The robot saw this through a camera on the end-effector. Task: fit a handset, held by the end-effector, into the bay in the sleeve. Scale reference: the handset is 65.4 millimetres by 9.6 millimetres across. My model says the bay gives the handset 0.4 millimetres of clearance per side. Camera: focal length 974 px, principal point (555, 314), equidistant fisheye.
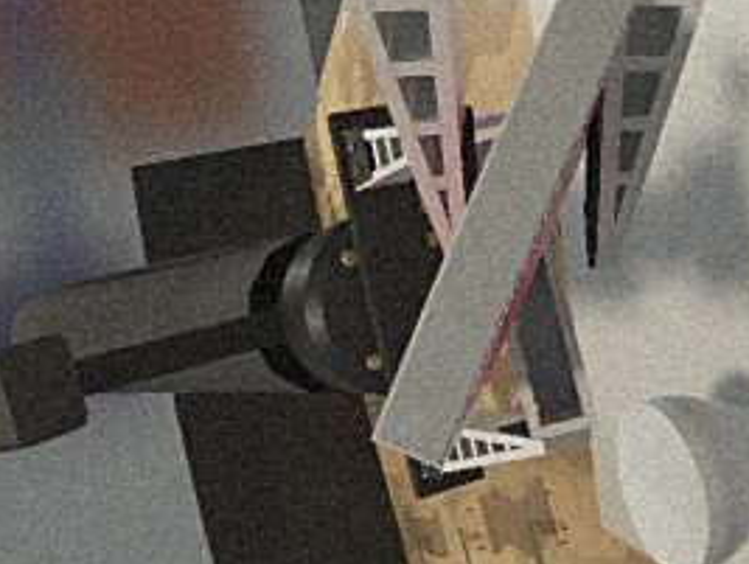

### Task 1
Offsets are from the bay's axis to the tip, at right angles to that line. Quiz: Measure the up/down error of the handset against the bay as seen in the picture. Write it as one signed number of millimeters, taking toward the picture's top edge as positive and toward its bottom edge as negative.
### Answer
+5.8 mm
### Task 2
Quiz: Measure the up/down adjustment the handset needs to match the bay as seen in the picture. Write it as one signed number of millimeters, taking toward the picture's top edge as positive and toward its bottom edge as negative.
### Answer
-5.8 mm
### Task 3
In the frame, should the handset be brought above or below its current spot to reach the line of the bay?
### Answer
Below
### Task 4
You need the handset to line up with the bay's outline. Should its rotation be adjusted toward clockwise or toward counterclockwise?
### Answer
It should be adjusted toward counterclockwise.
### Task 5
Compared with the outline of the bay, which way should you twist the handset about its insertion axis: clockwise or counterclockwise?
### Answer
Twist it counterclockwise.
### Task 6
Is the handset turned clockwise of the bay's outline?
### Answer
Yes.
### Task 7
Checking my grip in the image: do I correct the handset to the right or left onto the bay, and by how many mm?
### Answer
Right, 1.7 mm
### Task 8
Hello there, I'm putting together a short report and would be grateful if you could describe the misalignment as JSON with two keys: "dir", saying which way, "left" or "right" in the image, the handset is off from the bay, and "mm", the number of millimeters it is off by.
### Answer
{"dir": "left", "mm": 1.7}
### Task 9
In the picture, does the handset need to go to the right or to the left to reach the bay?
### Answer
It needs to go to the right.
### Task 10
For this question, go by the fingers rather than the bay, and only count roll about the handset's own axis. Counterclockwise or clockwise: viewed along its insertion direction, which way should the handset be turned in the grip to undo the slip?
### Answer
It should be turned counterclockwise in the grip.
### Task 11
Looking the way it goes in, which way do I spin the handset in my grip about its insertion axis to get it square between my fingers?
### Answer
Counterclockwise
